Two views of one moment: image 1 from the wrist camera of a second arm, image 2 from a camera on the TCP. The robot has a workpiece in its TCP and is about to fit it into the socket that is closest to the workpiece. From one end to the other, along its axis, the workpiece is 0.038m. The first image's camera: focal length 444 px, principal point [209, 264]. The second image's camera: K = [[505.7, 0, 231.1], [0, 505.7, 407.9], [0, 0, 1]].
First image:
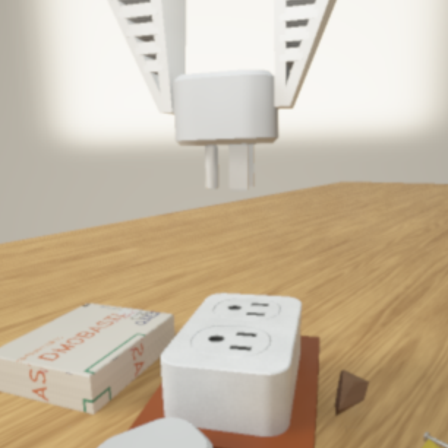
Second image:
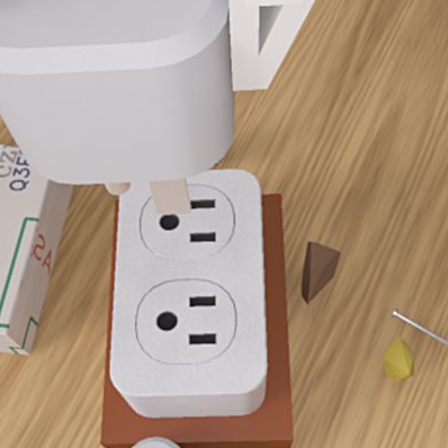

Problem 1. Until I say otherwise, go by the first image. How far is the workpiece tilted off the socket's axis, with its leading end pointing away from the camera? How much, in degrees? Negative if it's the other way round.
0
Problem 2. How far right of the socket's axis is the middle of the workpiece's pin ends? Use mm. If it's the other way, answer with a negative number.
0.3
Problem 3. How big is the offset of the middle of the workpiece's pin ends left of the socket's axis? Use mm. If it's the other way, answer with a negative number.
-0.3
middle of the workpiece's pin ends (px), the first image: [228, 188]
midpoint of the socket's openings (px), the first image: [230, 339]
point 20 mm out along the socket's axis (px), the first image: [229, 291]
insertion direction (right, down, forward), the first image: [0.03, 0.97, 0.25]
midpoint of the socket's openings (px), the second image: [185, 320]
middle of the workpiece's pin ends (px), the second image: [149, 185]
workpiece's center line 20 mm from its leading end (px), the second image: [124, 95]
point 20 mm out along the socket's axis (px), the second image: [176, 287]
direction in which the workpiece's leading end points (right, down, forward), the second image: [0.04, 0.28, 0.96]
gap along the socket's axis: 59.1 mm
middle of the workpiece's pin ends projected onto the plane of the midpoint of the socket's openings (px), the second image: [186, 320]
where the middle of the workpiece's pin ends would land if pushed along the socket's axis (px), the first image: [231, 339]
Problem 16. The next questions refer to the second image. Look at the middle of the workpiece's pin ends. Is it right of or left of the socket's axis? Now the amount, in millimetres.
0.3 mm right
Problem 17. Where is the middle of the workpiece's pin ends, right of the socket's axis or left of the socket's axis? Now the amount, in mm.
0.3 mm right
